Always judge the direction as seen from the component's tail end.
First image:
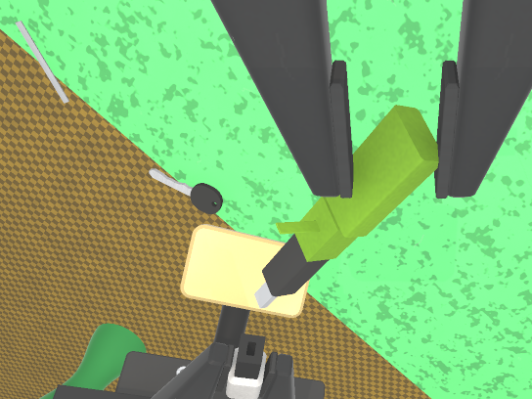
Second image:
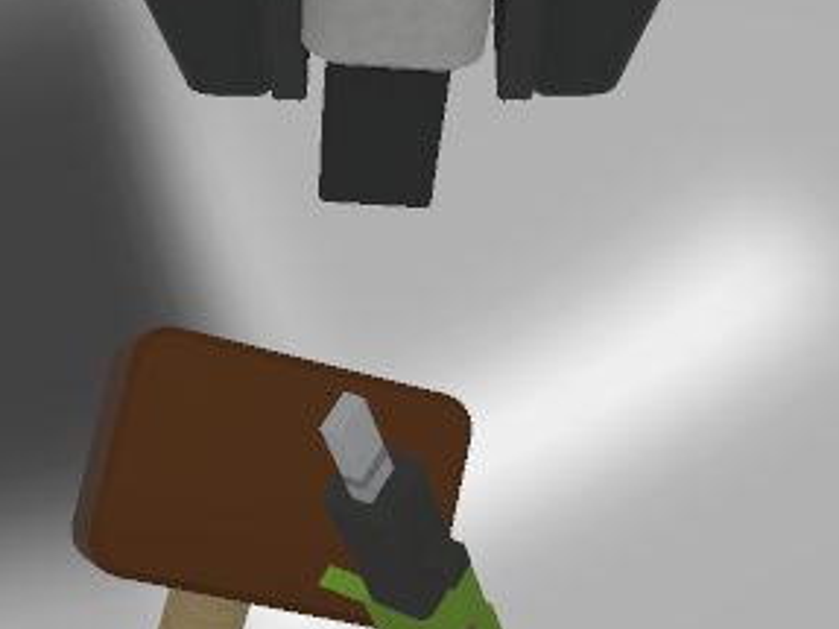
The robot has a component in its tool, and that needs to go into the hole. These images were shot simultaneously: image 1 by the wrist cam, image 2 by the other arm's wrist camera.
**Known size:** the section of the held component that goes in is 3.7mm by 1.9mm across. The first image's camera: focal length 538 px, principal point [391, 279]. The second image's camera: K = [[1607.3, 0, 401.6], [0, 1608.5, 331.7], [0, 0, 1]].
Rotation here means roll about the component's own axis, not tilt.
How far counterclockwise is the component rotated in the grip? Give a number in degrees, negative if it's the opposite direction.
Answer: +31
